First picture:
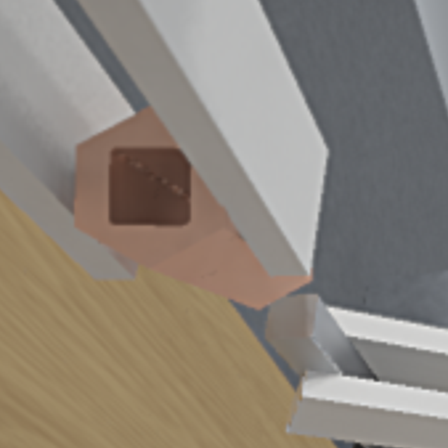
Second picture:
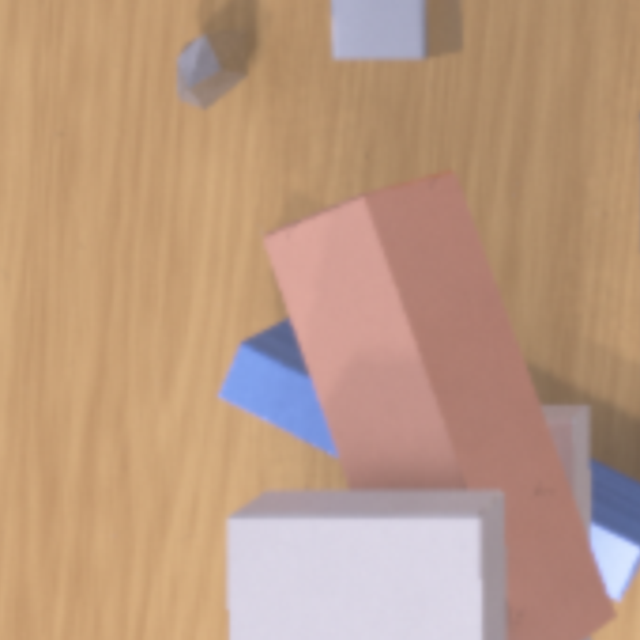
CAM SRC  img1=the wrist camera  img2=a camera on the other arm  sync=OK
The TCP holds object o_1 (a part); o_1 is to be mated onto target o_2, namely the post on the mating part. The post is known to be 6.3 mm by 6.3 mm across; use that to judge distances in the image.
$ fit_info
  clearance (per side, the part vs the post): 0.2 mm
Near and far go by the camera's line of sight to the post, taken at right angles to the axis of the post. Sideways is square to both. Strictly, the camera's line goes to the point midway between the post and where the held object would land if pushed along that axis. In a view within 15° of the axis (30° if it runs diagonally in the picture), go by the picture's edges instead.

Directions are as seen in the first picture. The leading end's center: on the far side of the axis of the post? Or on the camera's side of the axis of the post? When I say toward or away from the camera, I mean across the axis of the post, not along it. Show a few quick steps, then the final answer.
The first picture: leading end at [260, 251], post at [291, 316]
The second picture: leading end at [360, 207], post at [400, 54]
Let g be the gap along the axis, d the offset away from the first picture's camera, and s the offset to the right in the first picture
s ≈ 1.9 mm
In the first picture it looks 8.3 mm out along the axis: 0.59 g + 0.81 d - 0.01 s = 8.3
In the second picture it looks 10.4 mm out along the axis: 1.0 g - 0.08 d + 0.04 s = 10.4
Solving: g = 10.5 mm, d = 2.6 mm
So: far side
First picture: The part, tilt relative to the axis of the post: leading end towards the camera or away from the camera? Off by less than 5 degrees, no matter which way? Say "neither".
away
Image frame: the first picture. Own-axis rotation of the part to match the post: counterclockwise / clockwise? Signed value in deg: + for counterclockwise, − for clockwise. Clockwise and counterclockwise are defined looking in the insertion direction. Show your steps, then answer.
Across its leading end, its midline runs from [259, 306] to [260, 197]
Matched to the post, that would run from [259, 306] to [260, 197]
So it's rolled about 0°
So: 0
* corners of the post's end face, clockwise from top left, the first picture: [271, 296], [318, 293], [312, 337], [264, 339]
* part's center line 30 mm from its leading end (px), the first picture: [159, 191]
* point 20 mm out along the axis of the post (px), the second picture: [408, 343]
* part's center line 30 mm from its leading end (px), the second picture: [510, 628]
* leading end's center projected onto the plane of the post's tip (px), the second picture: [355, 53]
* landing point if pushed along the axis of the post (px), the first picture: [293, 295]
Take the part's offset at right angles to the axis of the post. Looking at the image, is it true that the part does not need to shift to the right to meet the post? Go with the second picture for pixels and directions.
No
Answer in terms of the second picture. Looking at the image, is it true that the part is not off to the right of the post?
Yes
